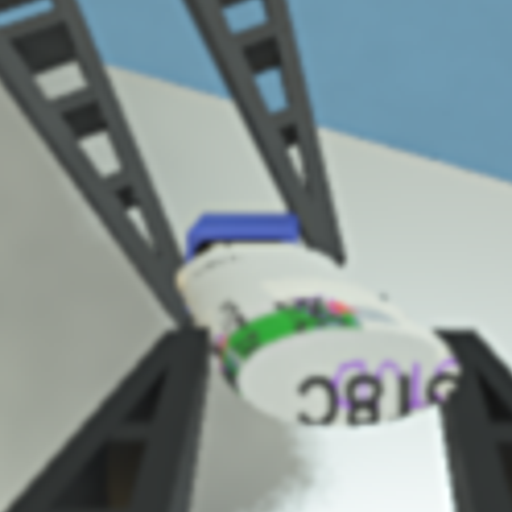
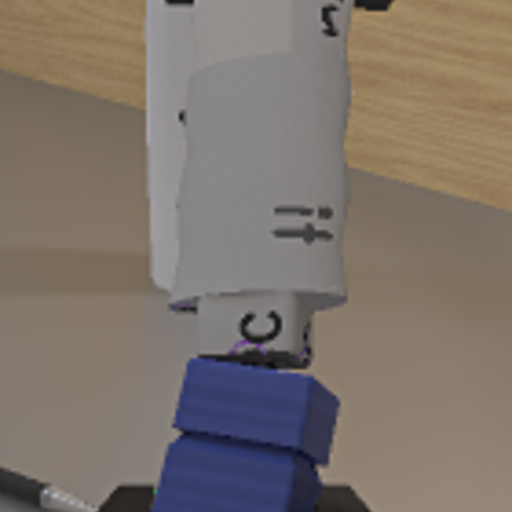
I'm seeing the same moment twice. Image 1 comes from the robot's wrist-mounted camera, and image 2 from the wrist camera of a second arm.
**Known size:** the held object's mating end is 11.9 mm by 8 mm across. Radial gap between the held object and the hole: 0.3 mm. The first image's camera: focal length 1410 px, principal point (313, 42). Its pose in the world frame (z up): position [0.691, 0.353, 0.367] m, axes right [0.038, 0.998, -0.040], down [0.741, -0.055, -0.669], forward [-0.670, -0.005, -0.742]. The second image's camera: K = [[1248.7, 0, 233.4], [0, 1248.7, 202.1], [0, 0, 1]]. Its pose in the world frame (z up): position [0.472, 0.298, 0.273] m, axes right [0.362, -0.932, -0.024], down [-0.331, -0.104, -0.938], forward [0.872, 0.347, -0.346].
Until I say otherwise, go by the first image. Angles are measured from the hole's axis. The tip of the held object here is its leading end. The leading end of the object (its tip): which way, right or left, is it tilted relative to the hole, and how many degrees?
Left, 10°
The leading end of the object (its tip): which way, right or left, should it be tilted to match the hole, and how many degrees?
Right, 10°
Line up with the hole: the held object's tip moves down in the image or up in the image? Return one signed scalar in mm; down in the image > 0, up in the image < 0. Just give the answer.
0.0
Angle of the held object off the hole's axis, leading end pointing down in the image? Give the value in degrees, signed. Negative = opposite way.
0
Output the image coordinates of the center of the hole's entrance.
(241, 271)
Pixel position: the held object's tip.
(254, 272)
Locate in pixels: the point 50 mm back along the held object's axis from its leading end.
(319, 344)
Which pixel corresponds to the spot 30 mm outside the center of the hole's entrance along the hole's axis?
(225, 309)
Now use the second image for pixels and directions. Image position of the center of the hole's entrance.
(265, 378)
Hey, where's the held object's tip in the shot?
(253, 362)
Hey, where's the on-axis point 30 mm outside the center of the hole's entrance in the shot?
(319, 131)
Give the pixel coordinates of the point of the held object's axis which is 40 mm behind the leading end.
(269, 46)
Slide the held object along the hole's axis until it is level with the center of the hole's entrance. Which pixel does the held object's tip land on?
(250, 375)
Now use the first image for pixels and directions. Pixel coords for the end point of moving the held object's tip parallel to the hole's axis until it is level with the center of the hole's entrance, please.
(254, 271)
